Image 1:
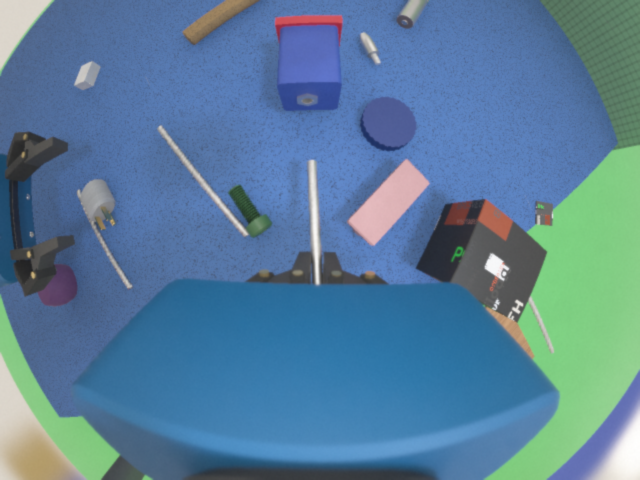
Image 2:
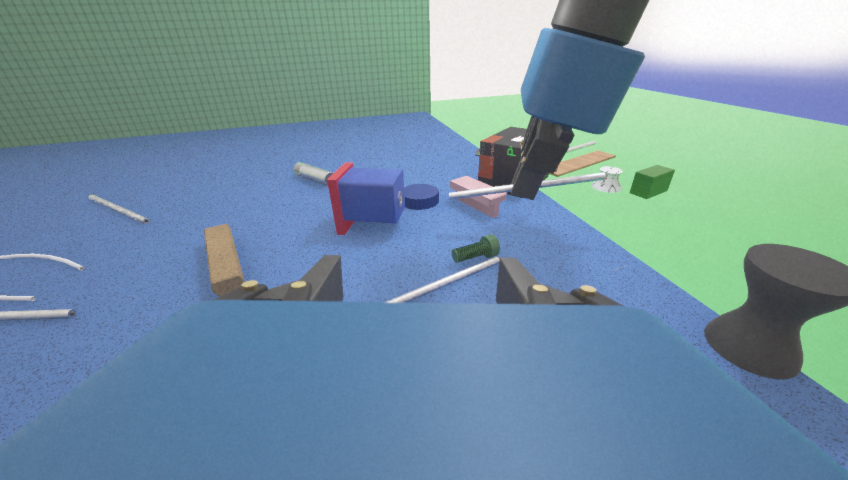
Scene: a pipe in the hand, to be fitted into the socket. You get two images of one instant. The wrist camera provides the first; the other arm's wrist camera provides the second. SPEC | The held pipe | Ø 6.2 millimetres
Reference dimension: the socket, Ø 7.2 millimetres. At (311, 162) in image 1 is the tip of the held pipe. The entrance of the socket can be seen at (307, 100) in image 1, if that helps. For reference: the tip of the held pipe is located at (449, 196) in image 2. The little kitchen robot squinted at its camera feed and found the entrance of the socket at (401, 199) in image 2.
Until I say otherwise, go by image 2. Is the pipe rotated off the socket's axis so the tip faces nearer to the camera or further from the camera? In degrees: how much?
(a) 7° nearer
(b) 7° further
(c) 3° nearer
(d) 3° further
d

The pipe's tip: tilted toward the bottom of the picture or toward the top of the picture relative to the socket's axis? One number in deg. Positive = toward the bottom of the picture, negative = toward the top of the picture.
10

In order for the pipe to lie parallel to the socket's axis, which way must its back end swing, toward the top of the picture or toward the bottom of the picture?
down
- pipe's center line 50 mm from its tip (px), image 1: (315, 243)
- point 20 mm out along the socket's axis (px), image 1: (307, 127)
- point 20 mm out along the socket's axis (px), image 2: (422, 200)
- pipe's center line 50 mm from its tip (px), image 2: (505, 188)
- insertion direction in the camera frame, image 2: [-0.99, -0.07, 0.16]
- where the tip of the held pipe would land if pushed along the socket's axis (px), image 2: (401, 193)
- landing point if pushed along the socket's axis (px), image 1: (310, 98)
